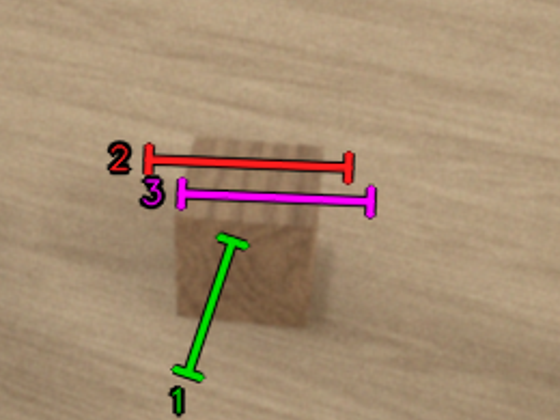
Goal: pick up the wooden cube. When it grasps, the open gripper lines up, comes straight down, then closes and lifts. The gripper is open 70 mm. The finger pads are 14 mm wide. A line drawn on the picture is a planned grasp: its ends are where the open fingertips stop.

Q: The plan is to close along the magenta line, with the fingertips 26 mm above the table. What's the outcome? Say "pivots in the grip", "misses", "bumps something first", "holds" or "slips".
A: holds
